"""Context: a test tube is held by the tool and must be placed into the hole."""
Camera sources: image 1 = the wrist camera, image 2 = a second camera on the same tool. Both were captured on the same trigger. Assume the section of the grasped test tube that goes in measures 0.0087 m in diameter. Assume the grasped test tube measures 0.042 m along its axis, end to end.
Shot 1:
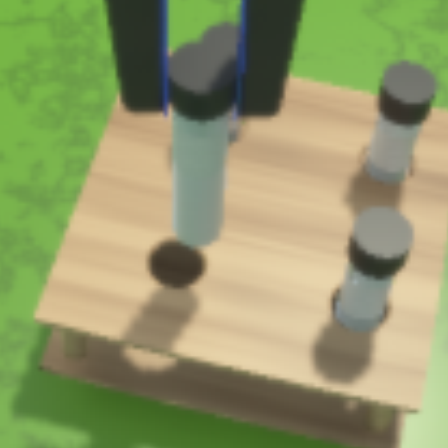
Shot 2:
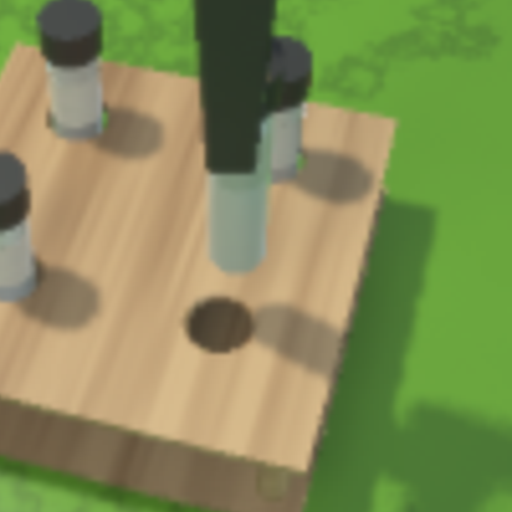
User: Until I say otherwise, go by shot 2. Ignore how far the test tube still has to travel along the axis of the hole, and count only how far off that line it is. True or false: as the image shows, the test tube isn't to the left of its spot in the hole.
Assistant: True
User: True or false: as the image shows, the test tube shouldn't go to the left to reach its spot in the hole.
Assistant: False
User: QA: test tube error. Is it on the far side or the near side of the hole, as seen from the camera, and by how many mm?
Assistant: Far side, 3.1 mm
